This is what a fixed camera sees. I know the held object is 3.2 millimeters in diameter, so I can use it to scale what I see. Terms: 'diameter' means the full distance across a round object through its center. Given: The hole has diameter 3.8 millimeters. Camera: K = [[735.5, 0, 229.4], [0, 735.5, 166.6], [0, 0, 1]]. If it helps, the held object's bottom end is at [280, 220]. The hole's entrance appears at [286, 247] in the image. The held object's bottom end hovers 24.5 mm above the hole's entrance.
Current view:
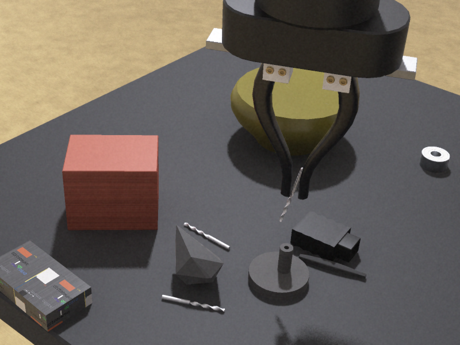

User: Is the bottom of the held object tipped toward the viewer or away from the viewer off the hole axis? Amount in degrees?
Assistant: 4° toward
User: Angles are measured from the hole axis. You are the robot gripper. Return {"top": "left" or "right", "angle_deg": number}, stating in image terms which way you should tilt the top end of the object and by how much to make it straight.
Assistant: {"top": "left", "angle_deg": 15}
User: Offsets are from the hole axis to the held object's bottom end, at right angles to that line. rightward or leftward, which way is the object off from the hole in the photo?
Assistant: leftward
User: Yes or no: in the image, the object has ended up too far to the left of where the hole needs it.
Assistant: Yes
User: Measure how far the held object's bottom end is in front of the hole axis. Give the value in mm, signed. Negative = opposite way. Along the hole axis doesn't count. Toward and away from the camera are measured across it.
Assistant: -0.4
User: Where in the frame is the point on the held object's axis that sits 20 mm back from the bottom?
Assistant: [289, 199]
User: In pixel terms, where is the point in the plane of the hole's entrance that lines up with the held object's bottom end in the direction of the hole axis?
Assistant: [277, 246]
